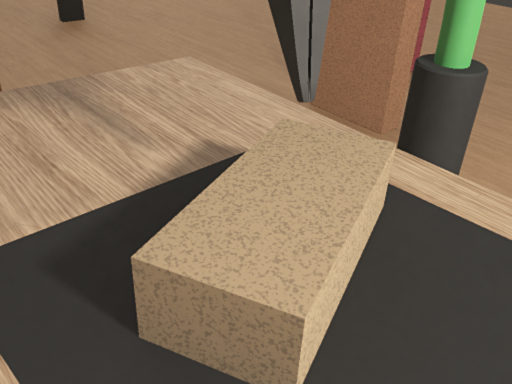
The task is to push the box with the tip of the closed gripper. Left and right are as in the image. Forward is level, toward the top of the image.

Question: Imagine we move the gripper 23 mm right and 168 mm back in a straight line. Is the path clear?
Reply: Yes
